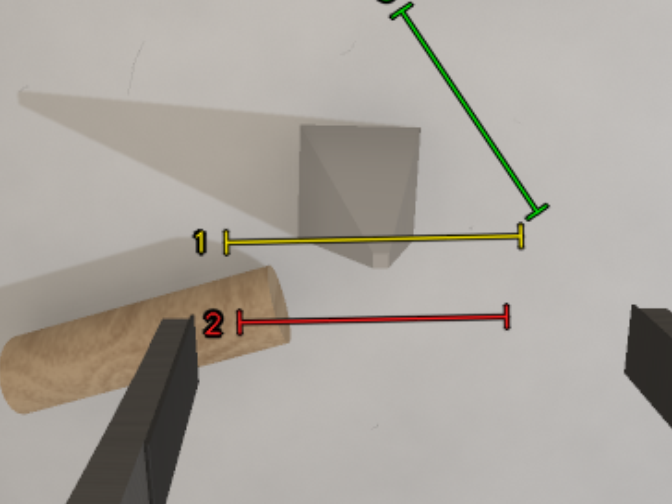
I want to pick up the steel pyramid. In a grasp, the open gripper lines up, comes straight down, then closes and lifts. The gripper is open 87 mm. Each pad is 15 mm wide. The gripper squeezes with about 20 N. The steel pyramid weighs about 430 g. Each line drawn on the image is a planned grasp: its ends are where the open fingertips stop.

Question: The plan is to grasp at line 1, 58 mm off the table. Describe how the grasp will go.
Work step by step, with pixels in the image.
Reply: Open fingertips: [226, 242] and [520, 236]
Way in: clear.
The fingers overlap it by 14 mm from their tips.
Width at the pads: 12 mm
Once gripped, the pads press on it about 15° from head-on.
Weight: about 430 g
Center of mass: [362, 200], 0 mm horizontally from the middle of where it's gripped
The pads can hold that.
Answer: It's held firmly, and lifts cleanly.
